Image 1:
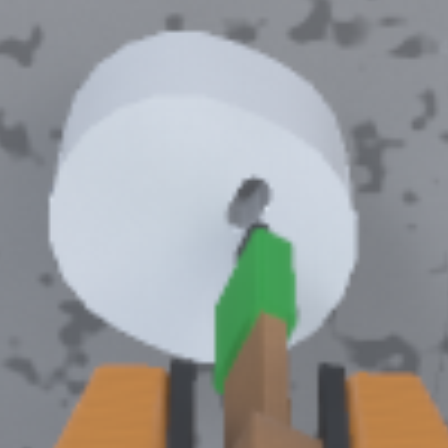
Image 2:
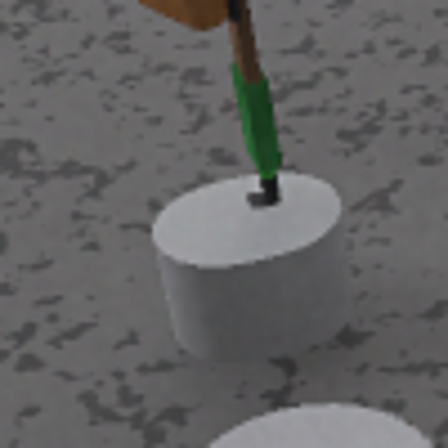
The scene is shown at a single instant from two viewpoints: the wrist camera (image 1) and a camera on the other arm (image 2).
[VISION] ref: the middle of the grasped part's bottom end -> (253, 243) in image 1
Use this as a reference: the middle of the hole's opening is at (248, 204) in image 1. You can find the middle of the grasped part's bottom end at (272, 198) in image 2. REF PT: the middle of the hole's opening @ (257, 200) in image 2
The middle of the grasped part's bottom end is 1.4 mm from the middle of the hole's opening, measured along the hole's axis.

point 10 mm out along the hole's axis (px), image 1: (250, 250)
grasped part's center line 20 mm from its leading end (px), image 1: (255, 346)
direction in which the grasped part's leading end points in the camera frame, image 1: [0.07, -0.23, 0.97]
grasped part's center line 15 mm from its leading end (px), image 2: (255, 110)
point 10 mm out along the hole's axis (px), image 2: (247, 142)
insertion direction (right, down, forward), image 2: [0.06, 0.80, 0.60]
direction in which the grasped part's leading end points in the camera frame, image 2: [0.07, 0.80, 0.60]
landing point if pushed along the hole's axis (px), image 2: (273, 205)
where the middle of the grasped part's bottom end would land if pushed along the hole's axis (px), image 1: (253, 237)
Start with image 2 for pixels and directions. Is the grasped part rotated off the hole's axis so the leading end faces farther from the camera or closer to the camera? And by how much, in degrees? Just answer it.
0°
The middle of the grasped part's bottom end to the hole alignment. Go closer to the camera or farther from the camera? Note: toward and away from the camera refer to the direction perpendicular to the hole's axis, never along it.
farther
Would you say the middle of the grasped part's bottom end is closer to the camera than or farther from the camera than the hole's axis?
closer
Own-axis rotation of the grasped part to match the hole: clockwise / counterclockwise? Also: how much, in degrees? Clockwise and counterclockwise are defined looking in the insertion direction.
1° clockwise
